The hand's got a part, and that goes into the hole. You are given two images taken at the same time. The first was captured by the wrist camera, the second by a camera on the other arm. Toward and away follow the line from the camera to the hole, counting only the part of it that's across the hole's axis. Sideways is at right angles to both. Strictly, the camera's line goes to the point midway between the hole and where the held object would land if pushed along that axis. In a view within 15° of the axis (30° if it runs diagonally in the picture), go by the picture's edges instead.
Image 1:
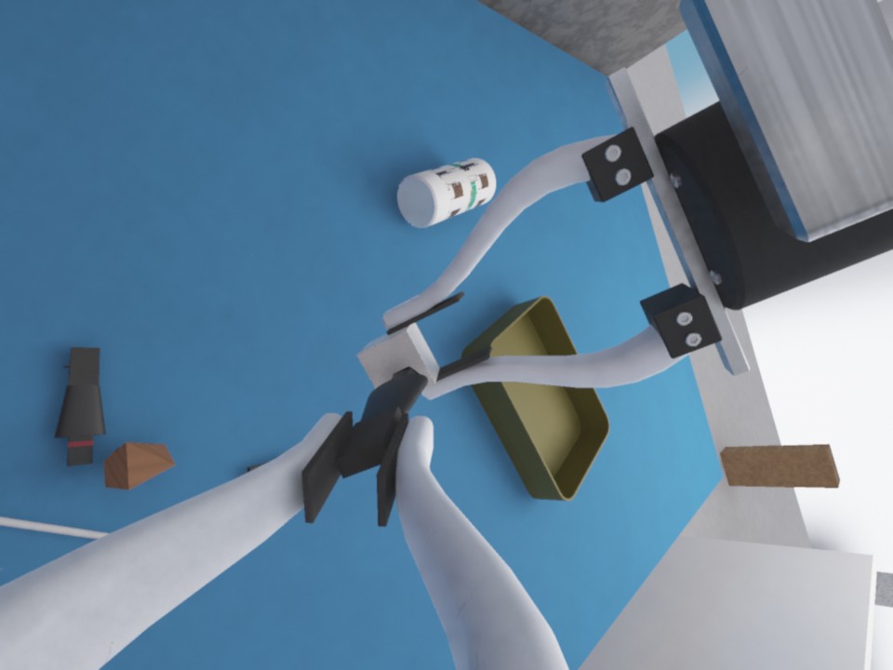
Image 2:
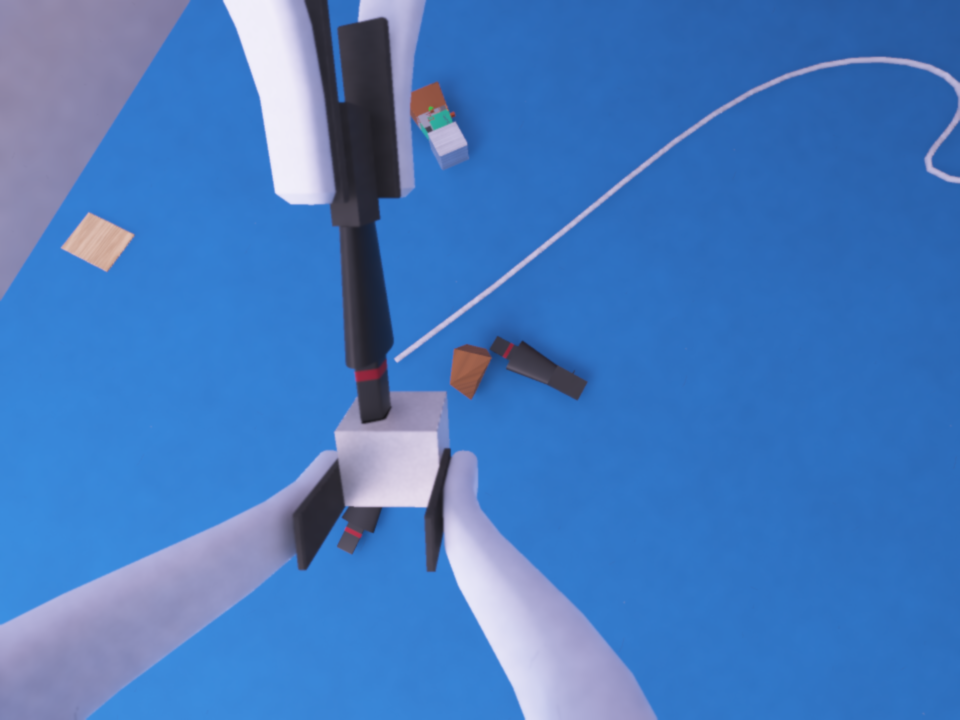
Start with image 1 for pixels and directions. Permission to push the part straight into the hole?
No. Turn the part 4° counterclockwise, as seen from its tail end. Then push it straight in.
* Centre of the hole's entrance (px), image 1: (404, 376)
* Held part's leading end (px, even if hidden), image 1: (404, 376)
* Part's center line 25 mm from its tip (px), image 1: (393, 399)
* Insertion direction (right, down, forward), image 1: [0.07, -0.21, 0.97]
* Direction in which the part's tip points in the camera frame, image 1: [0.06, -0.21, 0.98]
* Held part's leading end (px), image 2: (377, 411)
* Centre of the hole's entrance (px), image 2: (377, 412)
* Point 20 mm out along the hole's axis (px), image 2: (369, 335)
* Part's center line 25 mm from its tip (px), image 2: (367, 313)
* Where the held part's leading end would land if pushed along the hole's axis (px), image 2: (377, 412)
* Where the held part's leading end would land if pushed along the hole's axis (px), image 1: (404, 376)
